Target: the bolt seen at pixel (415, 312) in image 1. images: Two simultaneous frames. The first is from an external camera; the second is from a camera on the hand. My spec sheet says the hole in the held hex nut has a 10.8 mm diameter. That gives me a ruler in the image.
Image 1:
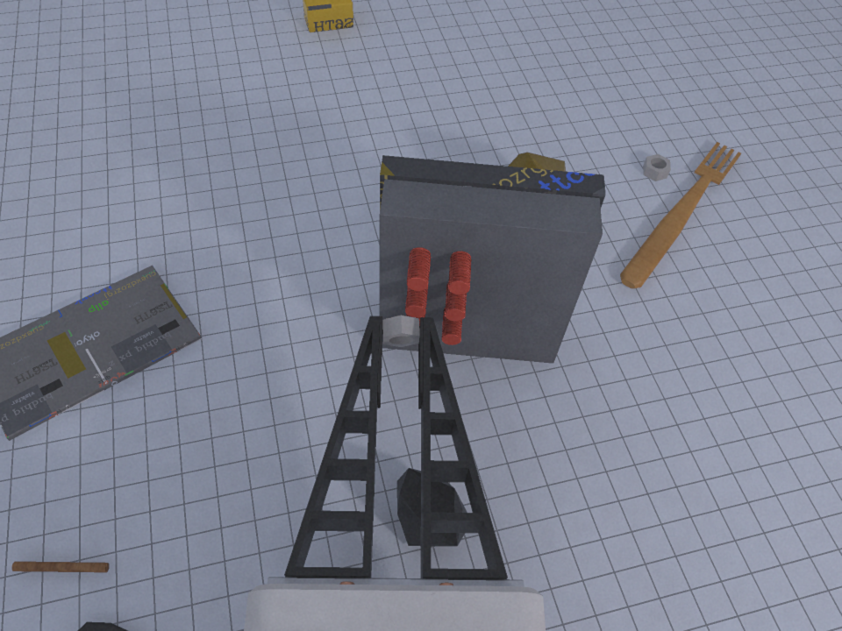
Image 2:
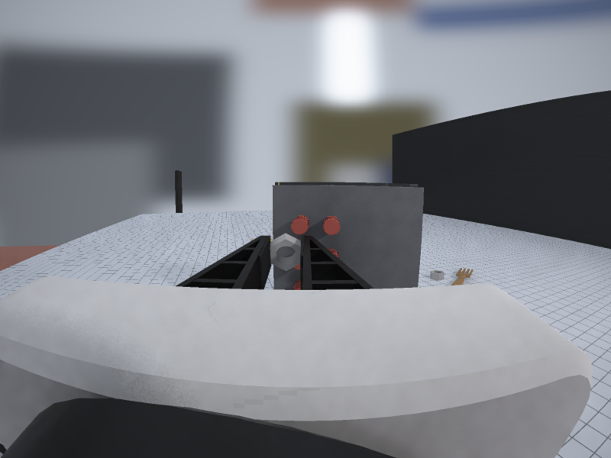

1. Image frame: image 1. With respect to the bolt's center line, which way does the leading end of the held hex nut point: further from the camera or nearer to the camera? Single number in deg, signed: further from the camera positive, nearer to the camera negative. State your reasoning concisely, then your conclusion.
Leading end at (400, 322)
10 mm back along its center line: (401, 343)
If it were straight, that would be at (398, 341)
The difference has a component of 2.7 px further from the camera
At about 1.23 px/mm, that's 2.7 / 1.23 = 2.2 mm
Its tail end leans asin(2.2 / 10) = 13° that way, so its leading end points nearer to the camera
So: -13
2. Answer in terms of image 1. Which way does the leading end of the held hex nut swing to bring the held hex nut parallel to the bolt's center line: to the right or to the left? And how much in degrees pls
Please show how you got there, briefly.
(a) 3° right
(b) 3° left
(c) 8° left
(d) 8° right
Leading end at (400, 322)
10 mm back along its center line: (401, 343)
If it were straight, that would be at (398, 341)
The difference has a component of 3.2 px to the right
At about 2.26 px/mm, that's 3.2 / 2.26 = 1.4 mm
Its tail end leans asin(1.4 / 10) = 8° that way, so its leading end points to the left
So: d
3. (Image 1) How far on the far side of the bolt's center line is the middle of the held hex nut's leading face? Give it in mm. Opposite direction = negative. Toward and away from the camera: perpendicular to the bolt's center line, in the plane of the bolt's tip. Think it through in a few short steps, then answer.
Image 1: leading end at (400, 322), bolt at (415, 312)
Image 2: leading end at (285, 248), bolt at (299, 262)
Let g be the gap along the axis, d the offset away from image 1's camera, and s the offset to the right in image 1
s ≈ -6.2 mm
In image 1 it looks 5.3 mm out along the axis: 0.82 g + 0.58 d + 0.01 s = 5.3
In image 2 it looks -4.1 mm out along the axis: 0.26 g + 0.91 d - 0.32 s = -4.1
Solving: g = 14.1 mm, d = -10.7 mm
So: -10.7
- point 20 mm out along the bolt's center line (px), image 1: (411, 347)
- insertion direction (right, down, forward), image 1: [0.08, -0.82, 0.57]
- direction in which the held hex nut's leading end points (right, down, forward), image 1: [-0.05, -0.93, 0.37]
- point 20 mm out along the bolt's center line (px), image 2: (295, 271)
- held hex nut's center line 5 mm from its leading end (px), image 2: (285, 252)
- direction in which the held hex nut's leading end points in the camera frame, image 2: [-0.06, -0.36, 0.93]
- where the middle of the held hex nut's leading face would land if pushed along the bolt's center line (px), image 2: (289, 243)
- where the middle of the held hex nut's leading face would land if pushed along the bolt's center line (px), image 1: (403, 297)
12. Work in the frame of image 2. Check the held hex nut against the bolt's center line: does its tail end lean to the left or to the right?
right
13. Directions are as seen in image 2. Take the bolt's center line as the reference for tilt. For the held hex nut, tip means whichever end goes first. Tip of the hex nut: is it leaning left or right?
Left.
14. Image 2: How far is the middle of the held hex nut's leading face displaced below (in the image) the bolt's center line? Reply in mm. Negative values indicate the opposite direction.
-11.0
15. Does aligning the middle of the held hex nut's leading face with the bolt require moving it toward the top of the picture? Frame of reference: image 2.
no
